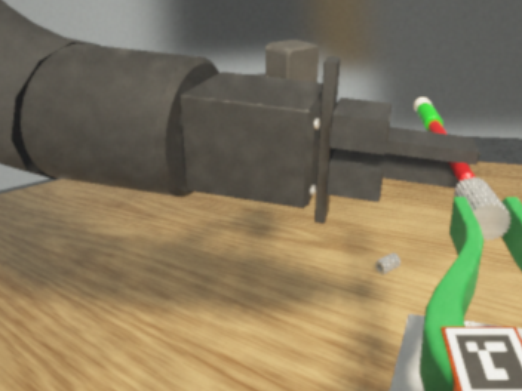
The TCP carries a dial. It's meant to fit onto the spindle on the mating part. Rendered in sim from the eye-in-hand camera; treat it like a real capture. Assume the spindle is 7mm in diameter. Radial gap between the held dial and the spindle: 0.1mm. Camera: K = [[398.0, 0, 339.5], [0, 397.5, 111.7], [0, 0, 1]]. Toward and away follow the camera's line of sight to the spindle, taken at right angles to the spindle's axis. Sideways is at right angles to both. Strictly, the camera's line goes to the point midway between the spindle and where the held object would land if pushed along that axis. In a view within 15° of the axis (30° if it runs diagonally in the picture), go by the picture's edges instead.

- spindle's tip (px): [468, 181]
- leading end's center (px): [471, 193]
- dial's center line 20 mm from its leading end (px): [487, 219]
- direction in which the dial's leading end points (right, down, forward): [0.04, -0.25, 0.97]
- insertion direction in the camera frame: [-0.01, -0.34, 0.94]
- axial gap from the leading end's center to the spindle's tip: 0.014 m
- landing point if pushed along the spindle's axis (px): [461, 176]
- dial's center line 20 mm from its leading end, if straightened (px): [489, 224]

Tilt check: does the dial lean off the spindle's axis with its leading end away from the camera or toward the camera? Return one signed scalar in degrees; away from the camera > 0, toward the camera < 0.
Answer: 6

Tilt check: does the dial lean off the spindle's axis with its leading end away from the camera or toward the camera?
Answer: away

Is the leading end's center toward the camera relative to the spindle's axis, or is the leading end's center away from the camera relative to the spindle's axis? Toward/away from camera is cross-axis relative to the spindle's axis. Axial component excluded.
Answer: toward

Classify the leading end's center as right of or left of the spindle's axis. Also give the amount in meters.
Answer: left, 0.002 m

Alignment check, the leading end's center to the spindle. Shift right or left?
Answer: right
